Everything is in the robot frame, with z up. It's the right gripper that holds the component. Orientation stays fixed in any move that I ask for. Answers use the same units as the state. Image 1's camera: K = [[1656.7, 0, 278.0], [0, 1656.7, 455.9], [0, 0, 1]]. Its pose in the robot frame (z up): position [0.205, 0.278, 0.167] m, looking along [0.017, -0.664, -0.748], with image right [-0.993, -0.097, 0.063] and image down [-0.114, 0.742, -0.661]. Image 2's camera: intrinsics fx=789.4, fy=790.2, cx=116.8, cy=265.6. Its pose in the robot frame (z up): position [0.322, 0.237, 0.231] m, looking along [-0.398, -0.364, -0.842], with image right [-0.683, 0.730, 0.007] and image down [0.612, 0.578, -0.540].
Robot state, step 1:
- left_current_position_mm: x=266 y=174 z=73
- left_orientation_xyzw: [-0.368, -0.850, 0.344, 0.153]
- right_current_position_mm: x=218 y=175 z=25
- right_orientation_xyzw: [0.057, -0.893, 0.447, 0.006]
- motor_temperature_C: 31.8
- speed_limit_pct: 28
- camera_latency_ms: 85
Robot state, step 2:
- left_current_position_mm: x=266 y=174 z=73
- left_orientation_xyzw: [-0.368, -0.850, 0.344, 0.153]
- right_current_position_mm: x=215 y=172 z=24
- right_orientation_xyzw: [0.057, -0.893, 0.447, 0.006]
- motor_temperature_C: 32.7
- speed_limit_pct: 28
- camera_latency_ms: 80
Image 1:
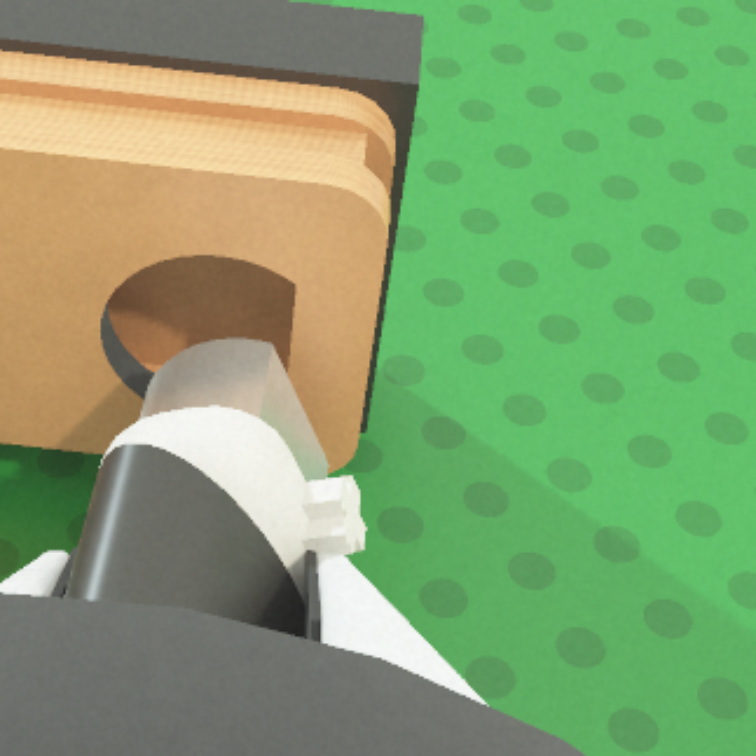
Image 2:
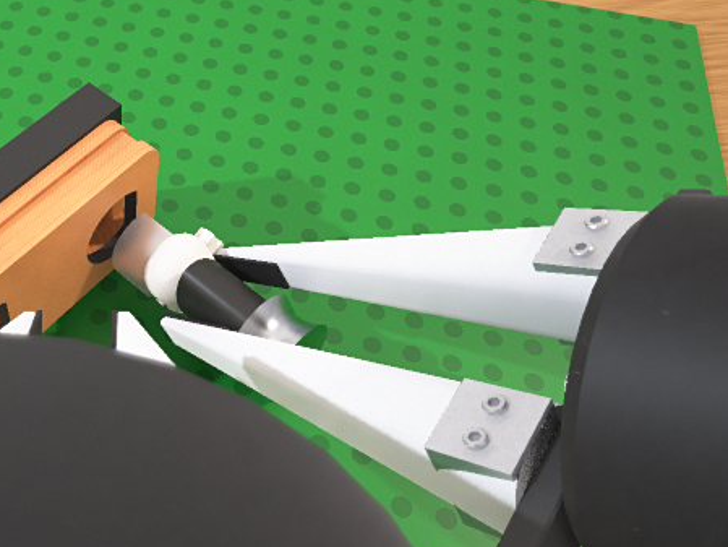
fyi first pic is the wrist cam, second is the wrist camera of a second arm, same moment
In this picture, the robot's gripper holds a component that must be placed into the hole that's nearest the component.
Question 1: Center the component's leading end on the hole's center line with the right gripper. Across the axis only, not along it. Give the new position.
x=219 y=172 z=30
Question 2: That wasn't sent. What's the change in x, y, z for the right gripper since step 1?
x=-3 y=-3 z=-1
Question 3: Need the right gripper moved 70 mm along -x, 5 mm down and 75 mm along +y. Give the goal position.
x=145 y=247 z=19
